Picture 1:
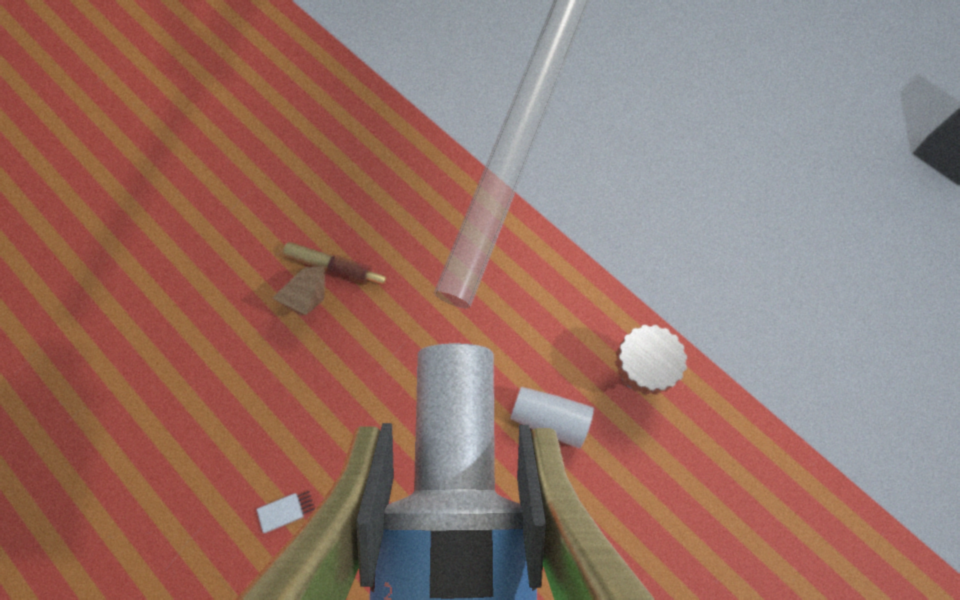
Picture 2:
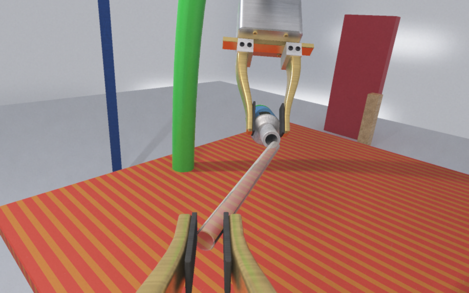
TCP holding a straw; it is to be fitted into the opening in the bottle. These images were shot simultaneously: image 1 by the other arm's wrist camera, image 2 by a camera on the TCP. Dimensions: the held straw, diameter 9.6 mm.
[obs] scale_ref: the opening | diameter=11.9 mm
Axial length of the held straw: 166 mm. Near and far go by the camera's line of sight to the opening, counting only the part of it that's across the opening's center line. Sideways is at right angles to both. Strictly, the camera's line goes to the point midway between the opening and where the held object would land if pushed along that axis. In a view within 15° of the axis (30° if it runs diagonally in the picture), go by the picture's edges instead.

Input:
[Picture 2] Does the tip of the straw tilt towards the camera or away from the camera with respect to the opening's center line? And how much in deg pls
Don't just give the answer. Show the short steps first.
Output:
Tip at [274, 146]
50 mm back along its center line: [262, 162]
If it were straight, that would be at [285, 166]
The difference has a component of 13.4 px towards the camera
At about 1.2 px/mm, that's 13.4 / 1.2 = 11.2 mm
Its tail end leans asin(11.2 / 50) = 13° that way, so its tip points away from the camera
Answer: Away, 13°

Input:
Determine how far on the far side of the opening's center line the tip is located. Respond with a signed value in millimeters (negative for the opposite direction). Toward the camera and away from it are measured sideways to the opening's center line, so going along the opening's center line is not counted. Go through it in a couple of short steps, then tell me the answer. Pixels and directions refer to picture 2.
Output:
Picture 2: tip at [274, 146], opening at [271, 140]
Picture 1: tip at [451, 299], opening at [455, 352]
Let g be the gap along the axis, d the offset away from picture 2's camera, and s the offset to the right in picture 2
s ≈ -0.2 mm
In picture 2 it looks 6.6 mm out along the axis: 0.34 g + 0.94 d = 6.6
In picture 1 it looks 12.8 mm out along the axis: 0.97 g - 0.2 d + 0.13 s = 12.8
Solving: g = 13.7 mm, d = 2.1 mm
Answer: 2.1

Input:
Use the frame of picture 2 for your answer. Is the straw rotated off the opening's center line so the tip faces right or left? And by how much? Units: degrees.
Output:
Right, 16°

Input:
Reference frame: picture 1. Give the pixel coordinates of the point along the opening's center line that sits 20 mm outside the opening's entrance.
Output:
[456, 272]

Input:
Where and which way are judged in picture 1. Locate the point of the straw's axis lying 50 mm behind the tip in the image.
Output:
[519, 130]

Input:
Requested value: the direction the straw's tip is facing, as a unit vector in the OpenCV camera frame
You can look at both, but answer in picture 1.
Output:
[-0.35, 0.90, -0.27]

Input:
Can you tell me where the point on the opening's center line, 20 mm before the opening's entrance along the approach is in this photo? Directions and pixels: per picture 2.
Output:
[275, 146]

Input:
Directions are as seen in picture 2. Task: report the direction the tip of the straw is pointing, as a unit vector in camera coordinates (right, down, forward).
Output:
[0.30, -0.24, 0.92]

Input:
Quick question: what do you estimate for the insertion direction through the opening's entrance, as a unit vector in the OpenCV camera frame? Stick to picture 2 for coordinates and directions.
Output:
[-0.05, -0.32, 0.95]

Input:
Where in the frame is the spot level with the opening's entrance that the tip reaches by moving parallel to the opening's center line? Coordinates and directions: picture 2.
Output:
[272, 141]

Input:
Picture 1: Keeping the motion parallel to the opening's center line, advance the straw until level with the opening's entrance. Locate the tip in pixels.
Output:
[451, 354]
